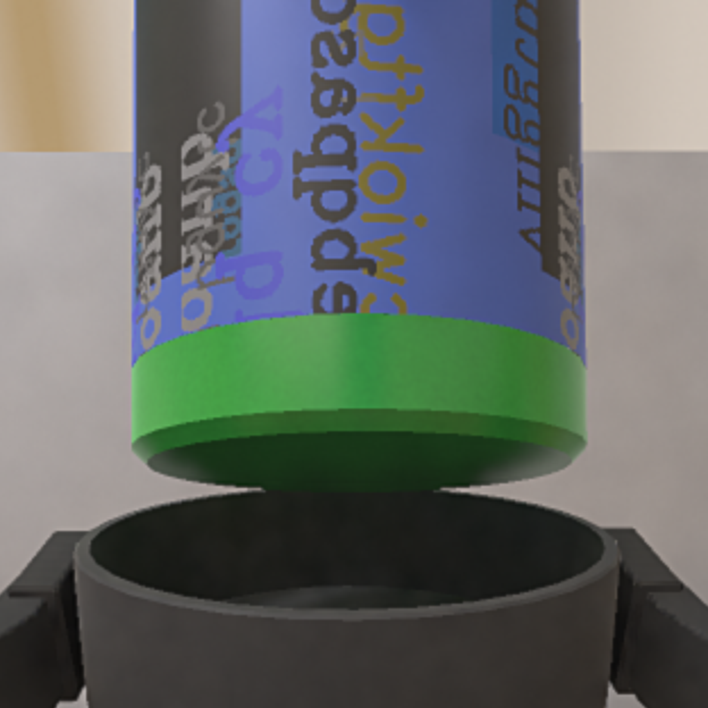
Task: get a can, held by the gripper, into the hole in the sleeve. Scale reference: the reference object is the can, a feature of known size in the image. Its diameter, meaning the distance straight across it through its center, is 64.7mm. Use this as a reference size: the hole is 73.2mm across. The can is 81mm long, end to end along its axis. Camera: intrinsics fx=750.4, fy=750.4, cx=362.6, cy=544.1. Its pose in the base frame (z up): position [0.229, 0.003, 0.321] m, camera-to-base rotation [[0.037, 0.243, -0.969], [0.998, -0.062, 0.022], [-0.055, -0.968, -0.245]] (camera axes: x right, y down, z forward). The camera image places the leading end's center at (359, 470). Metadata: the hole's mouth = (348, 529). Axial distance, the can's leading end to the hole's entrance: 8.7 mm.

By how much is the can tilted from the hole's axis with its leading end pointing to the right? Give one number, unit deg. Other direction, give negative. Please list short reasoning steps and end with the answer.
Leading end at (359, 470)
50 mm back along its center line: (357, 139)
If it were straight, that would be at (360, 92)
The difference has a component of 2.1 px to the left
At about 7.09 px/mm, that's 2.1 / 7.09 = 0.3 mm
Its rear end leans asin(0.3 / 50) = 0° that way
So: 0
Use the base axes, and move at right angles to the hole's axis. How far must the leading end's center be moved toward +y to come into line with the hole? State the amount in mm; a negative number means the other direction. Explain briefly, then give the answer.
Move to the right ≈ -1.6 mm, along [0.03, 1.00, -0.06]
Move further from the camera ≈ -1.2 mm, along [-1.00, 0.03, 0.00]
y: -1.6 × 1.0 + -1.2 × 0.03 = -1.6 mm
So: -1.6
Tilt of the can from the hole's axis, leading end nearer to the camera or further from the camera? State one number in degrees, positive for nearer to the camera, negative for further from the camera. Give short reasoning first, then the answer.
If it were straight, the can would be seen about 81° from end-on
It's seen about 98° from end-on
Its rear end leans 98 - 81 = 17° further from the camera, so its leading end points nearer to the camera
So: 17
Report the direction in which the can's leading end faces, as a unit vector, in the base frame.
[0.28, -0.06, -0.96]
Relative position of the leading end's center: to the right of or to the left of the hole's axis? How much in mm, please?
1.6 mm right
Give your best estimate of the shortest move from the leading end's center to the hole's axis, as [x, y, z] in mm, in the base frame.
[1.2, -1.6, 0.1]
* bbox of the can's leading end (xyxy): [148, 431, 570, 492]
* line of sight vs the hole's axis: 77°
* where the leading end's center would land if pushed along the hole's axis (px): (359, 527)
